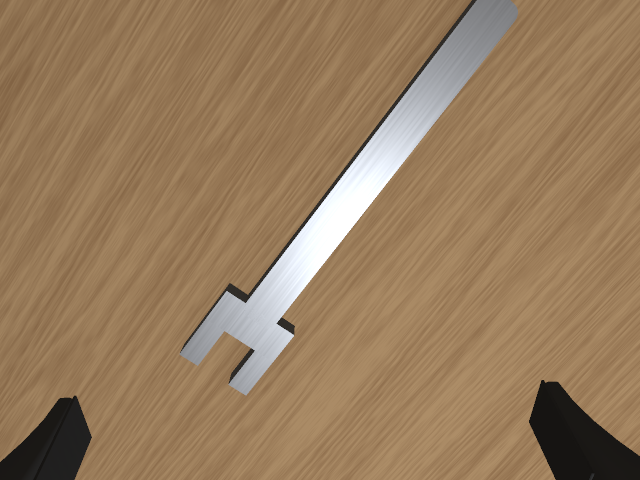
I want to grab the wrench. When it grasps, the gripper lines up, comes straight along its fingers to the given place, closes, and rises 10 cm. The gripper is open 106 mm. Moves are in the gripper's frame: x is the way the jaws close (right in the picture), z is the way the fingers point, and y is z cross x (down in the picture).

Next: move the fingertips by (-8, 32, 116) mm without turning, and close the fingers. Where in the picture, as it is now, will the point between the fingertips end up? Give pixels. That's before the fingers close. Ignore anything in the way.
(289, 254)

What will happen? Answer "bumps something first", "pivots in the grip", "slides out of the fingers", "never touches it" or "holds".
slides out of the fingers

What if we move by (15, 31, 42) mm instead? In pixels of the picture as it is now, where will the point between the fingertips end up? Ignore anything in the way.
(354, 371)

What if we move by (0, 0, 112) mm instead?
(306, 196)

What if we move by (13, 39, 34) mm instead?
(352, 405)

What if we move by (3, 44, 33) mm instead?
(321, 420)
